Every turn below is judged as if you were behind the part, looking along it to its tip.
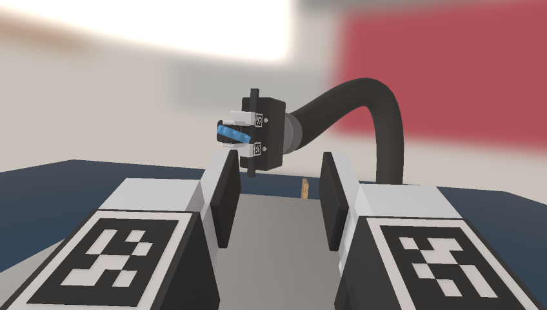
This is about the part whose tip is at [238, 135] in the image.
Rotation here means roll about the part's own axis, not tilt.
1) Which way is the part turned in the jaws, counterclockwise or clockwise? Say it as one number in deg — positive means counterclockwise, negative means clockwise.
18
